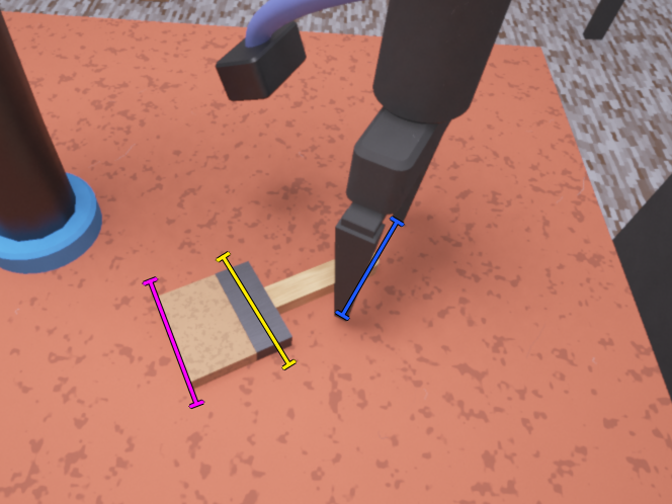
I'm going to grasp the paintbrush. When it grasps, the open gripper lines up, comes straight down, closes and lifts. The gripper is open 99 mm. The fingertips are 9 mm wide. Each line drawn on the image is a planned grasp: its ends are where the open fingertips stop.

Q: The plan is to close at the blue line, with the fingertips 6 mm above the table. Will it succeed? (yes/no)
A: no
